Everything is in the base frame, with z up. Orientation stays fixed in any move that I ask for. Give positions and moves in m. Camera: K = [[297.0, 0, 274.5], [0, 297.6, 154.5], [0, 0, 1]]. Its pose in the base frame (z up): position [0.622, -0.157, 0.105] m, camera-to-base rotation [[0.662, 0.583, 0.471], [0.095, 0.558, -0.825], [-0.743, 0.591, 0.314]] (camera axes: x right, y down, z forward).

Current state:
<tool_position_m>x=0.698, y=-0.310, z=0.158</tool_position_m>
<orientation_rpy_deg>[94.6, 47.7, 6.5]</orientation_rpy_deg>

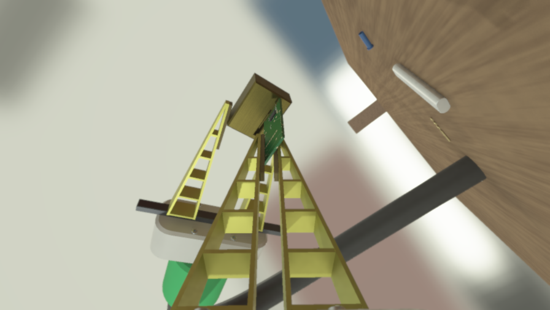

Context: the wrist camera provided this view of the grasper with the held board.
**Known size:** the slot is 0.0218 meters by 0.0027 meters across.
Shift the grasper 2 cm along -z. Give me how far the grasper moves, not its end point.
x=0.000, y=0.000, z=-0.020
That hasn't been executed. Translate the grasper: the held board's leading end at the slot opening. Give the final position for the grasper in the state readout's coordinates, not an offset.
x=0.701, y=-0.311, z=0.169
